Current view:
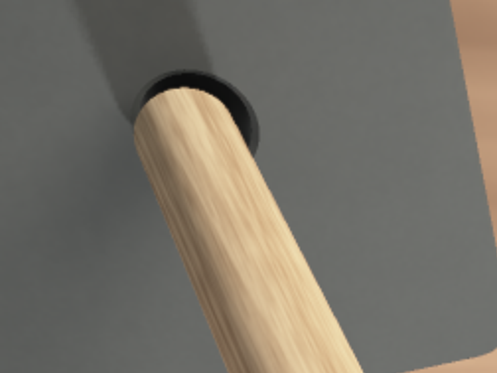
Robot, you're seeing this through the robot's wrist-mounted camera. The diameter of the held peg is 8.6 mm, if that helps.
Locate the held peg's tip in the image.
(185, 136)

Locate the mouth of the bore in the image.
(196, 129)

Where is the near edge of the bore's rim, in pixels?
(196, 77)

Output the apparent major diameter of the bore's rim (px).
117 px

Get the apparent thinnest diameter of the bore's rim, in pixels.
97 px

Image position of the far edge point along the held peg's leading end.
(186, 181)

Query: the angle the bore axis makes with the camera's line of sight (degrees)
30°

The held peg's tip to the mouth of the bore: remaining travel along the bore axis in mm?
3 mm

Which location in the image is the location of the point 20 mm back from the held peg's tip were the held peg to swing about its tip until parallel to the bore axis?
(184, 278)

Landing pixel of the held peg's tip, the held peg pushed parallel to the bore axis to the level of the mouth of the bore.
(185, 114)

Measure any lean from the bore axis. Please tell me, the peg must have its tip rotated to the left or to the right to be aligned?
To the right.

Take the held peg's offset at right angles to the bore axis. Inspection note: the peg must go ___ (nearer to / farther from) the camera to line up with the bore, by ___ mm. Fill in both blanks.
Farther from, 1 mm

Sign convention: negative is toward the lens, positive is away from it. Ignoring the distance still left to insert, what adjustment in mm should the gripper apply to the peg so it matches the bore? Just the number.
1
